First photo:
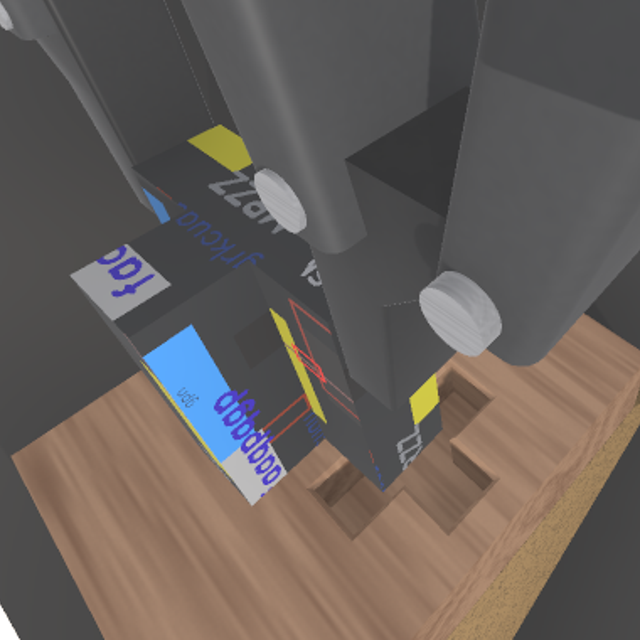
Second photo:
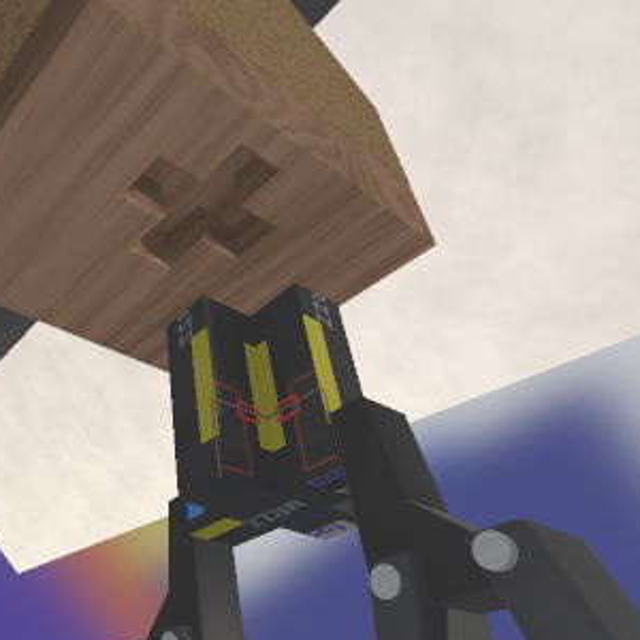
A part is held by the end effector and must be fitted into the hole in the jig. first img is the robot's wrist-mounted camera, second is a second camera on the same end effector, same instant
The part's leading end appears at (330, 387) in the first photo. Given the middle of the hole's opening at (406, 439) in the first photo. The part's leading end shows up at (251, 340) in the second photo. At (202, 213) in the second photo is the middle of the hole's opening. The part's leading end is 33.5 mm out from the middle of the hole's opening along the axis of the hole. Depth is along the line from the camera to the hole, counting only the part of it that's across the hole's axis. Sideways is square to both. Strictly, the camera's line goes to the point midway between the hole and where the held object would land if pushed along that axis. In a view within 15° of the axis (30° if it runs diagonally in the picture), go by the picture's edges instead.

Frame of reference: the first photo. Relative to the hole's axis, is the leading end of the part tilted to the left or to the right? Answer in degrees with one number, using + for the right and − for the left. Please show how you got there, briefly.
Leading end at (330, 387)
30 mm back along its center line: (283, 259)
If it were straight, that would be at (278, 262)
The difference has a component of 6.1 px to the right
At about 8.52 px/mm, that's 6.1 / 8.52 = 0.7 mm
Its rear end leans asin(0.7 / 30) = 1° that way, so its leading end points to the left
=> -1
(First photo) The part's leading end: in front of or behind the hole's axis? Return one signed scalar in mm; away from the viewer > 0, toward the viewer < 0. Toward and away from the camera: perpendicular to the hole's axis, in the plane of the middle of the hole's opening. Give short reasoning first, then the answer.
The first photo: leading end at (330, 387), hole at (406, 439)
The second photo: leading end at (251, 340), hole at (202, 213)
Let g be the gap along the axis, d the offset away from the first photo's camera, and s the offset to the right in the first photo
s ≈ -9.5 mm
In the first photo it looks 11.5 mm out along the axis: 0.45 g + 0.89 d + 0.07 s = 11.5
In the second photo it looks 29.0 mm out along the axis: 0.69 g + 0.22 d - 0.69 s = 29.0
Solving: g = 33.6 mm, d = -3.3 mm
=> -3.3
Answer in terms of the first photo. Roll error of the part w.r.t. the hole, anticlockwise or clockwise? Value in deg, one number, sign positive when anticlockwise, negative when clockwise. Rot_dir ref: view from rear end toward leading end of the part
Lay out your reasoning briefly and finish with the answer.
Across its leading end, its midline runs from (226, 478) to (414, 315)
Matched to the hole, that would run from (222, 473) to (418, 318)
So it's rolled about 3° anticlockwise
=> 3
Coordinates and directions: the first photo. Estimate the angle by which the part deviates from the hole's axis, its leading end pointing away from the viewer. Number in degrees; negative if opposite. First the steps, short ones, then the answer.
Leading end at (330, 387)
30 mm back along its center line: (283, 259)
If it were straight, that would be at (278, 262)
The difference has a component of 1.9 px away from the viewer
At about 5.55 px/mm, that's 1.9 / 5.55 = 0.3 mm
Its rear end leans asin(0.3 / 30) = 1° that way, so its leading end points toward the viewer
=> -1
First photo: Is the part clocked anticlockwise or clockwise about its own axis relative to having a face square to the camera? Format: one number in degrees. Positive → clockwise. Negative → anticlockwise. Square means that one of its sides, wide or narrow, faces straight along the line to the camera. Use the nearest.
-23
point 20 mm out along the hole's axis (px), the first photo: (393, 390)
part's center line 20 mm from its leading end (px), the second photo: (264, 420)
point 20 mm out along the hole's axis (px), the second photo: (212, 275)
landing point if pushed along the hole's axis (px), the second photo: (230, 232)
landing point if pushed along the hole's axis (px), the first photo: (367, 473)
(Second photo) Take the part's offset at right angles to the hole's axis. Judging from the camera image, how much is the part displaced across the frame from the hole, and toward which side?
5.9 mm toward the right
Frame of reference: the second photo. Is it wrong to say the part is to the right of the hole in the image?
No
